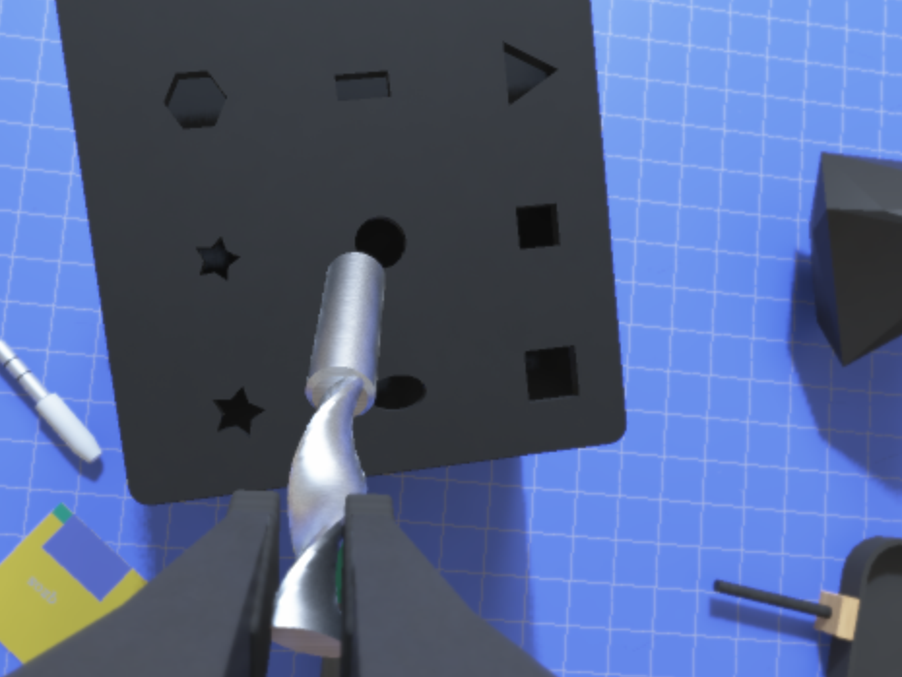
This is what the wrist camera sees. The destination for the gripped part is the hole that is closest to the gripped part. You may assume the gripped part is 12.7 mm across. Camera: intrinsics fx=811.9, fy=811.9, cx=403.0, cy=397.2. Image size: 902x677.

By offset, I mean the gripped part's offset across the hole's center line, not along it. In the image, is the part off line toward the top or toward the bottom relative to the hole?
Toward the bottom

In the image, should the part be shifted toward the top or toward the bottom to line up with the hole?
Toward the top

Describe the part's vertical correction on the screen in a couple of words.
Move it up

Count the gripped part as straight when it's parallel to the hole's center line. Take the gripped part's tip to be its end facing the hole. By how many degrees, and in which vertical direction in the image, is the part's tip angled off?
36° up

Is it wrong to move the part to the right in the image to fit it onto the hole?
No

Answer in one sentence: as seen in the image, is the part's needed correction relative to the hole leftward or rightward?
Its needed correction is rightward.

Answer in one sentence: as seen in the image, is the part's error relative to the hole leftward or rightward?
Its error is leftward.

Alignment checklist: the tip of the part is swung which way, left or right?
right

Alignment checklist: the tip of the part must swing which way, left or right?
left
